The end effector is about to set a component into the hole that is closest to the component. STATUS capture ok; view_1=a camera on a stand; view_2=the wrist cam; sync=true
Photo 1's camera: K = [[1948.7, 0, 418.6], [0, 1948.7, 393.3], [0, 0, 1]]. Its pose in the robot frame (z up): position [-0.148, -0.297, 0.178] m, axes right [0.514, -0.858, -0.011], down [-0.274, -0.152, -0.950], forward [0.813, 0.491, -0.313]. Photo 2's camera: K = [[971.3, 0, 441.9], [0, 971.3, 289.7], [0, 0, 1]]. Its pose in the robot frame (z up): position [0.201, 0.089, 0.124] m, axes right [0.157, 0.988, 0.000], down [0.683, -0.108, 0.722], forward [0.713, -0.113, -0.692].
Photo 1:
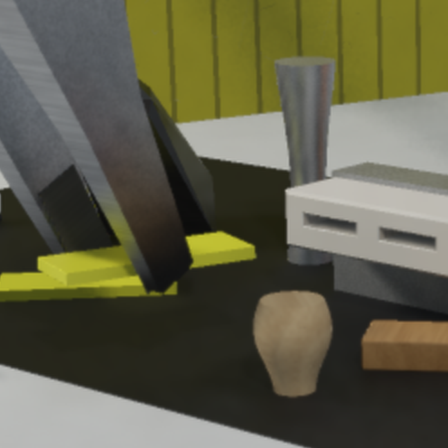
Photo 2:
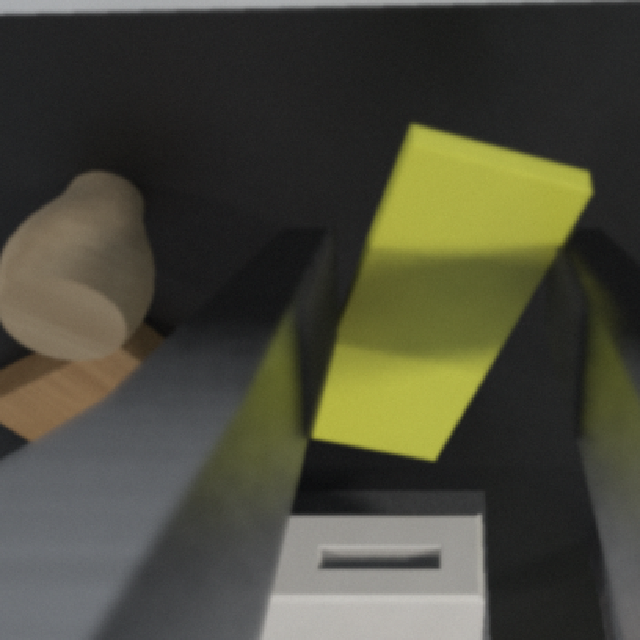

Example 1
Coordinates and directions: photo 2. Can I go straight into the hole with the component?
Not yet. Tilt the component's tail end 18° to the left and 3° away from the viewer, pivoting on its tip. Move the component 1 mm away from the viewer. Then guide it straight in.
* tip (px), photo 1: [238, 244]
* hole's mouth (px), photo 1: [329, 224]
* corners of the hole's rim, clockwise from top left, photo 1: [302, 213], [355, 223], [356, 236], [303, 225]
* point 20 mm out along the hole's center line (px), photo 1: [286, 236]
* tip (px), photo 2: [367, 438]
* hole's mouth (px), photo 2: [379, 557]
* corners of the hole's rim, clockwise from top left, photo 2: [320, 547], [439, 547], [439, 567], [318, 567]
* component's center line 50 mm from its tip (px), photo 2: [470, 224]
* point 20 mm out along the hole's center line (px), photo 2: [374, 502]
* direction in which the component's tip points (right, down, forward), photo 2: [-0.32, 0.65, 0.69]
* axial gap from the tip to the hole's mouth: 42 mm
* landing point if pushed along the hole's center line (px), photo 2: [379, 563]
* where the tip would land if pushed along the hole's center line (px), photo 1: [328, 220]
